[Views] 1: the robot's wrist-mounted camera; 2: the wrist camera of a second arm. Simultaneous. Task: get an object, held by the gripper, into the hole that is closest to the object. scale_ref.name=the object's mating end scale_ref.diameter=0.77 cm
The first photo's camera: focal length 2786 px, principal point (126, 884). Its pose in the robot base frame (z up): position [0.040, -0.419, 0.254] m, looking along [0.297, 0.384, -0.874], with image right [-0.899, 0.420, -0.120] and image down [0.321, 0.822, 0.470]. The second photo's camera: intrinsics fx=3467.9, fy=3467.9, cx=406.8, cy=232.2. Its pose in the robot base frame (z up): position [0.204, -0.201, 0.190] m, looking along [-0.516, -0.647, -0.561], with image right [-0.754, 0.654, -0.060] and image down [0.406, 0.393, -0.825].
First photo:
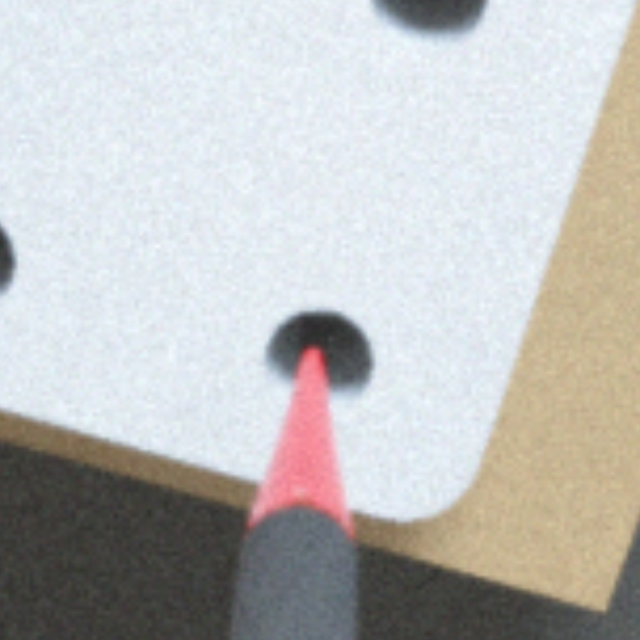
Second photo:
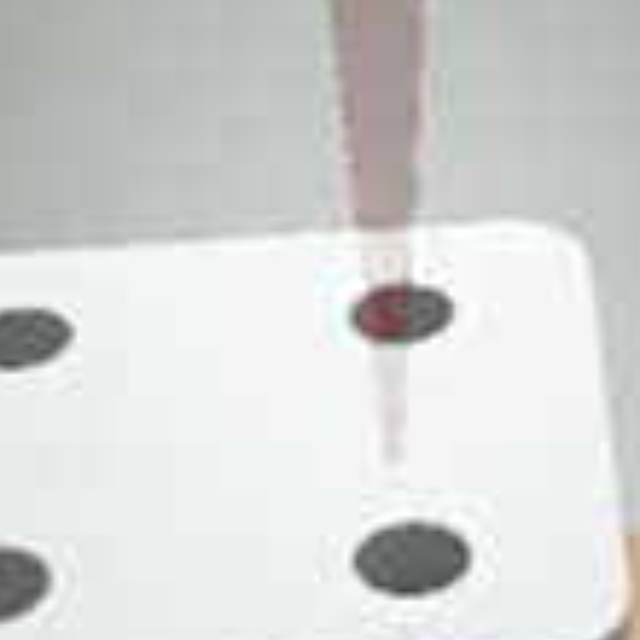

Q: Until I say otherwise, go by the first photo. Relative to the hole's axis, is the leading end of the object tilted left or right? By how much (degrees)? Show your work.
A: Leading end at (312, 358)
50 mm back along its center line: (297, 565)
If it were straight, that would be at (265, 590)
The difference has a component of 27.0 px right
At about 15.21 px/mm, that's 27.0 / 15.21 = 1.8 mm
Its tail end leans asin(1.8 / 50) = 2° that way, so its leading end points left
Answer: 2° left
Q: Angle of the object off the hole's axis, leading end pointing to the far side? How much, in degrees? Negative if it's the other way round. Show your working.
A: If it were straight, the object would be seen about 18° from end-on
It's seen about 15° from end-on
Its tail end leans 18 - 15 = 3° to the near side, so its leading end points to the far side
Answer: 3
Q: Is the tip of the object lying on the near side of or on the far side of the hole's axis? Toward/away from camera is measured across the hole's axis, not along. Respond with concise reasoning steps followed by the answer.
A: The first photo: leading end at (312, 358), hole at (318, 362)
The second photo: leading end at (394, 458), hole at (412, 558)
Let g be the gap along the axis, d the offset away from the first photo's camera, and s the offset to the right in the first photo
s ≈ -0.6 mm
In the first photo it looks -0.2 mm out along the axis: 0.31 g + 0.95 d = -0.2
In the second photo it looks 7.4 mm out along the axis: 0.77 g - 0.63 d + 0.05 s = 7.4
Solving: g = 7.5 mm, d = -2.7 mm
Answer: Near side
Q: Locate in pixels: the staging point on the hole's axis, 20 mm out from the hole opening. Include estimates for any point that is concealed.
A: (303, 440)
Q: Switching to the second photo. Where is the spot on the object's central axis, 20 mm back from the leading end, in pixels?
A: (385, 227)
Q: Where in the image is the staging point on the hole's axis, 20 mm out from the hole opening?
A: (395, 340)
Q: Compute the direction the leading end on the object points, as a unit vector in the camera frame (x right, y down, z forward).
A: [0.03, 0.85, 0.52]
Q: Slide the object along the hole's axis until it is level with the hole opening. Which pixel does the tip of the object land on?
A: (400, 537)
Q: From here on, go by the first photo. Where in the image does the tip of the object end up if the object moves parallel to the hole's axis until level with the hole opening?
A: (317, 331)
